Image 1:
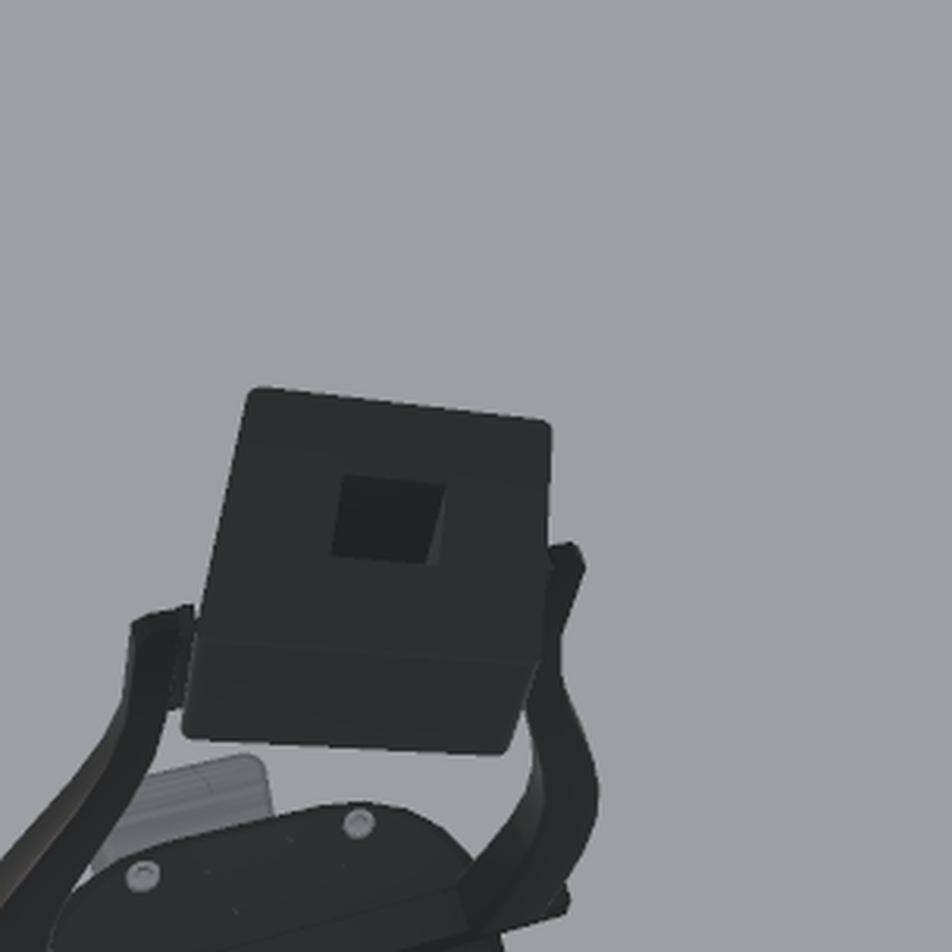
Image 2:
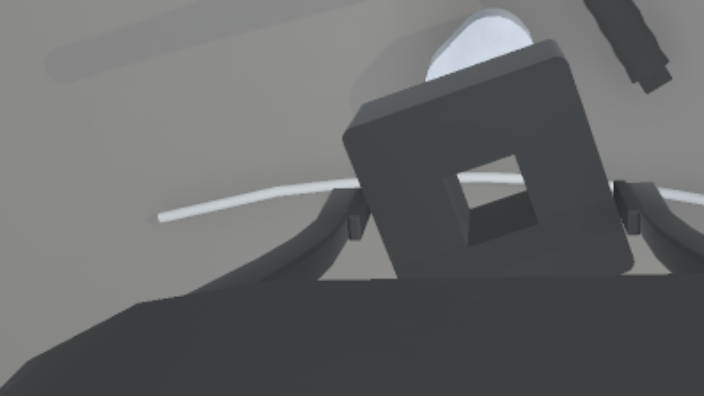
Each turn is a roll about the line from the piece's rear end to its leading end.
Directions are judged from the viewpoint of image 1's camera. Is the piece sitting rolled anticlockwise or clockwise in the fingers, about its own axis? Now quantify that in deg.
18 deg clockwise
